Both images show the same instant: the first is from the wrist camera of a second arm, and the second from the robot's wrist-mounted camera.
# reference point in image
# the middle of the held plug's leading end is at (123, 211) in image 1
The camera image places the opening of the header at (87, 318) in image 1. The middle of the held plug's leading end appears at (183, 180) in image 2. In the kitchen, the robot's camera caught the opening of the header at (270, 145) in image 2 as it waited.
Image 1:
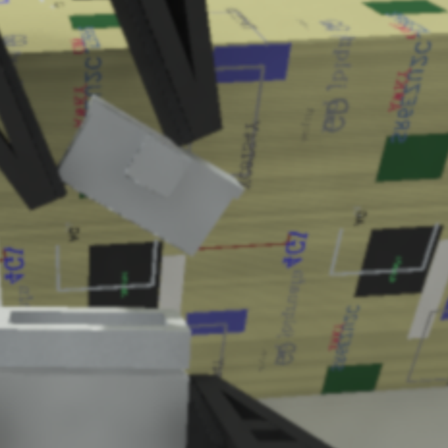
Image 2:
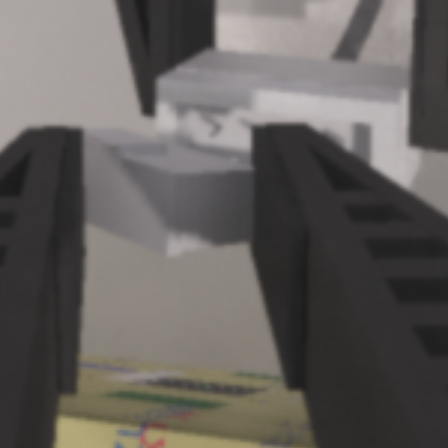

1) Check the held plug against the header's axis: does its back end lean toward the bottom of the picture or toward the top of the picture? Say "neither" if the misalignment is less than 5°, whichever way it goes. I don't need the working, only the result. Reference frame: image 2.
Up

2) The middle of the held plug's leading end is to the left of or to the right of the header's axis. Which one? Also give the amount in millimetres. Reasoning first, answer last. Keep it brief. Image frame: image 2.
Leading end at (183, 180), header at (270, 145)
Gap along the axis ≈ 19.0 mm
Pushed straight in, it lands at (230, 140)
Its miss has a component of 40.3 px left
Scale that way ≈ 6.96 px/mm
Offset = 40.3 / 6.96 = 5.8 mm
Answer: 5.8 mm left

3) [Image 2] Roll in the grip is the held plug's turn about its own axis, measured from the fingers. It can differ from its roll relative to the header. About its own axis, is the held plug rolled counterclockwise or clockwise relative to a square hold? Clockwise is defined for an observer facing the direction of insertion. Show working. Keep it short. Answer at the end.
Across its leading end, its midline runs from (180, 214) to (186, 146)
Square in the fingers, that would run from (184, 215) to (182, 146)
So it's rolled about 10° clockwise
Answer: Clockwise

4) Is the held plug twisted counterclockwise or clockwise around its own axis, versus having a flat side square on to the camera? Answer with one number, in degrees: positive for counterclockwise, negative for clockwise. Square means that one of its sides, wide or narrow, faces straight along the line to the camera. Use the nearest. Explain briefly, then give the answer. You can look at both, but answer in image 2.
Across its leading end, its midline runs from (180, 214) to (186, 146)
Square to the camera, that would run from (185, 215) to (180, 146)
So it's rolled about 14° clockwise
Answer: -14

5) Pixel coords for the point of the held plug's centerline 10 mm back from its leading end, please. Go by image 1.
(154, 161)

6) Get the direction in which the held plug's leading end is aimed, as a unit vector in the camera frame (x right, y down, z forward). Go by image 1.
[-0.49, 0.81, 0.31]

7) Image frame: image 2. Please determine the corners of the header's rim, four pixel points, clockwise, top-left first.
(176, 102), (372, 124), (370, 191), (175, 165)

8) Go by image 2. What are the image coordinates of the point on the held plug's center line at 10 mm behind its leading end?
(120, 184)

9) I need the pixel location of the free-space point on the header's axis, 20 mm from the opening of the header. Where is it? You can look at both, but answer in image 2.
(225, 189)

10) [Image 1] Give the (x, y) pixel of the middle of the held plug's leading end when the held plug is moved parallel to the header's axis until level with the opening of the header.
(120, 318)
